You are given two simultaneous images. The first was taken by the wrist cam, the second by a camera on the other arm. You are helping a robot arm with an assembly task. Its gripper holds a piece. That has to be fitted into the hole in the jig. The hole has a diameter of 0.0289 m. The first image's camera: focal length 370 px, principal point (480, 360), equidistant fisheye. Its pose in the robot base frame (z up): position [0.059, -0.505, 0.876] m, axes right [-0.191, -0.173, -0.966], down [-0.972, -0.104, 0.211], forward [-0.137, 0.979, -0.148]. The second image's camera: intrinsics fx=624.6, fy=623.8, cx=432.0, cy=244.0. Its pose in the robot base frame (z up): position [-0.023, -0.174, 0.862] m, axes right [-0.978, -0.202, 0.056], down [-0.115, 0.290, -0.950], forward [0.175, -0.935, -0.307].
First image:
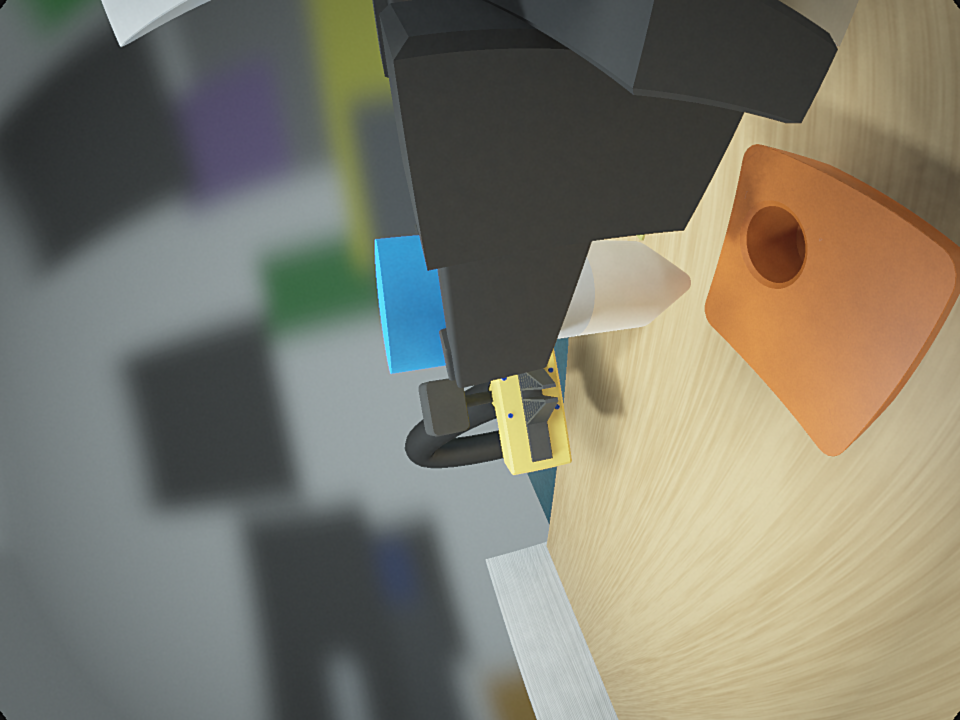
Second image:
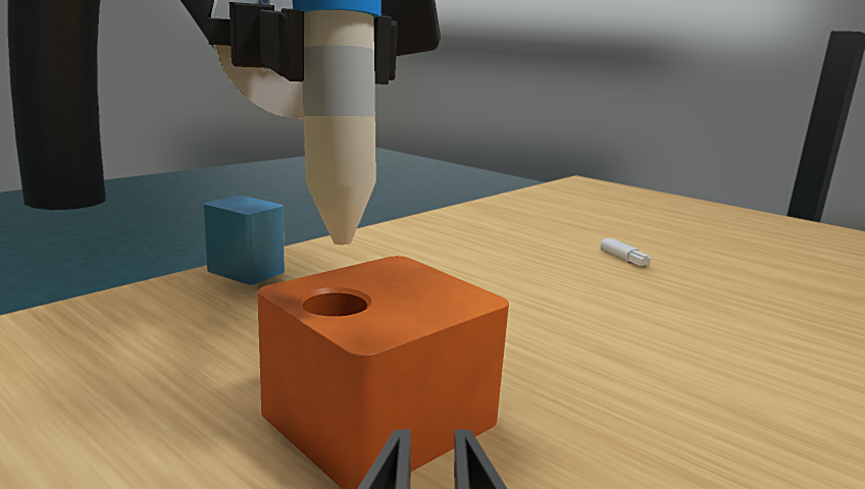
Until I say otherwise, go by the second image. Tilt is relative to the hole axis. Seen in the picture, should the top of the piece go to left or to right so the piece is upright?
right

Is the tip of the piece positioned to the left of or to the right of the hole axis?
right

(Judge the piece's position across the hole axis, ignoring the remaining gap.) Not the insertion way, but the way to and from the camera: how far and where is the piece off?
20.5 mm too close to the camera

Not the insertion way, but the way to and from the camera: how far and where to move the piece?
20.5 mm farther from the camera

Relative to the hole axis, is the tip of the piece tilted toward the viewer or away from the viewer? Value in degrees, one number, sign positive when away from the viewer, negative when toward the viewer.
-8
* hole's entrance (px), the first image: (771, 244)
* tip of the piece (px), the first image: (683, 282)
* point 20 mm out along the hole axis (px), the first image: (741, 246)
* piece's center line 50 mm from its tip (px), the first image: (566, 288)
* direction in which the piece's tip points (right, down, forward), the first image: [0.95, -0.14, 0.28]
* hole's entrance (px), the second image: (335, 301)
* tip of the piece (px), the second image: (342, 243)
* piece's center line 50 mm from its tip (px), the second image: (339, 116)
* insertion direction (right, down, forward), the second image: [-0.06, 0.95, 0.31]
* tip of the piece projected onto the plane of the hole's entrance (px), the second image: (341, 320)
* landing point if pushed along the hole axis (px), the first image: (741, 273)

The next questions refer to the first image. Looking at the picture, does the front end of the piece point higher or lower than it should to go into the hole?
lower

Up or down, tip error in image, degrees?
Down 5°

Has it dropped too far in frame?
Yes

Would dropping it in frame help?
No
